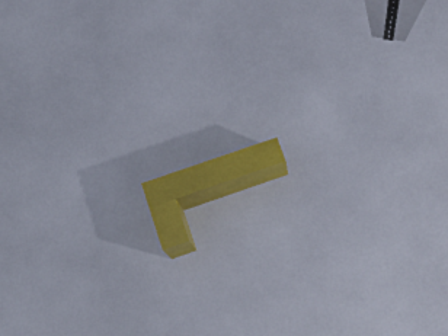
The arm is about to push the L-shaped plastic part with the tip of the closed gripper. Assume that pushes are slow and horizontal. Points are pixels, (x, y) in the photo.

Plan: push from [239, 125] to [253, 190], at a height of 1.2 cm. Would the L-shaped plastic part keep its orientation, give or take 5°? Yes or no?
No
